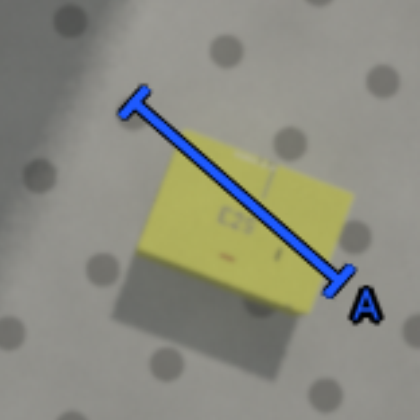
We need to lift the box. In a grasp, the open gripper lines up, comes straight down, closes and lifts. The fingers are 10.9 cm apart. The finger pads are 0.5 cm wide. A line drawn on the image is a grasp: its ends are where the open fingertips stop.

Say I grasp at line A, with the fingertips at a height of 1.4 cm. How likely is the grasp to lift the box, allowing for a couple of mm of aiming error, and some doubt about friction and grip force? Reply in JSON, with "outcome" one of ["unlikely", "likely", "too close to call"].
{"outcome": "likely"}
